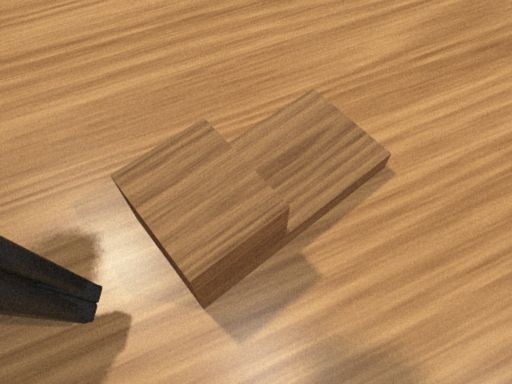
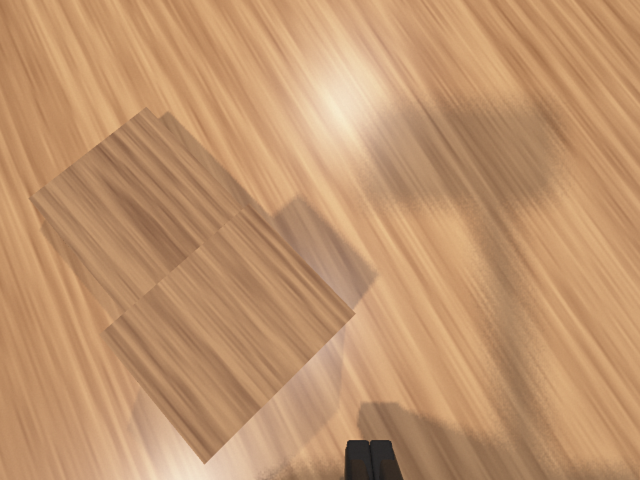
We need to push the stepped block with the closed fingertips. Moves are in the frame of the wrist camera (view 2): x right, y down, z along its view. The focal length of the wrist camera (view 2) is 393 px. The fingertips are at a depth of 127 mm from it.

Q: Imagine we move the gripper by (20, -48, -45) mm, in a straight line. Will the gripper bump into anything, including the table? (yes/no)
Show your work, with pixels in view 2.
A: Path of the gripper's tip: (368, 448) to (491, 332)
Height above the table: 17 mm to 72 mm
Nothing is in the way.
Answer: no
